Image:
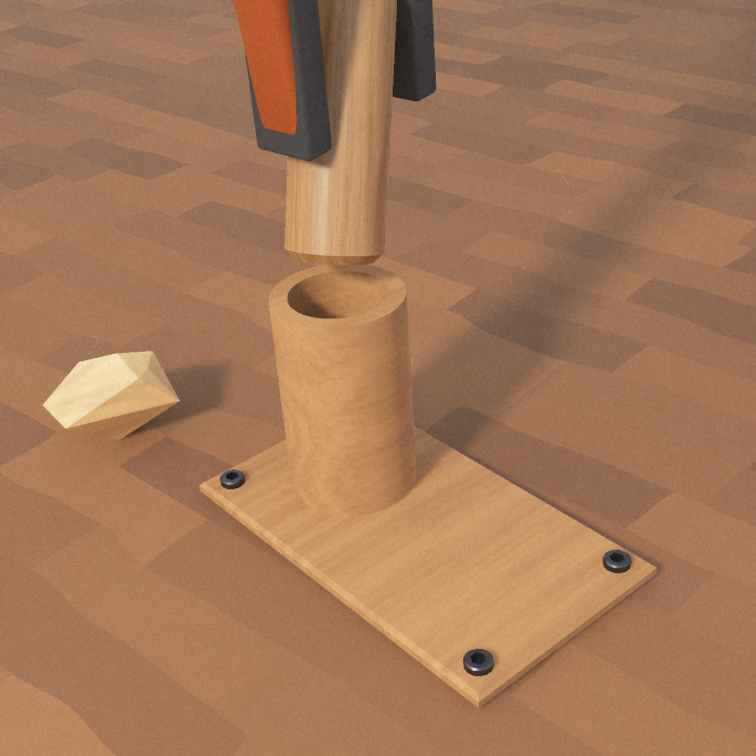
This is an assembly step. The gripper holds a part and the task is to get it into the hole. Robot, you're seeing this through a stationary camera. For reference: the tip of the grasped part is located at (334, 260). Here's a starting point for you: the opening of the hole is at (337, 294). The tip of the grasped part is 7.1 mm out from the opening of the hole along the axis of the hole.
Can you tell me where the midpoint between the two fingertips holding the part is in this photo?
(350, 119)
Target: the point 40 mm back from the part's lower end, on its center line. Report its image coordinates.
(342, 50)
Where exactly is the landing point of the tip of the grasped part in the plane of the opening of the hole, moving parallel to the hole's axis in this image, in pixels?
(337, 291)
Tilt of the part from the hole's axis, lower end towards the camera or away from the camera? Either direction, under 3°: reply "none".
Towards
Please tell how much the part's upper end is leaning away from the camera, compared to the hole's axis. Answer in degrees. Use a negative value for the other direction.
19
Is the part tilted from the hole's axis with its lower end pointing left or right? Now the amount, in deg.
Left, 7°
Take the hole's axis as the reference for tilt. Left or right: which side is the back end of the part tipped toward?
Right
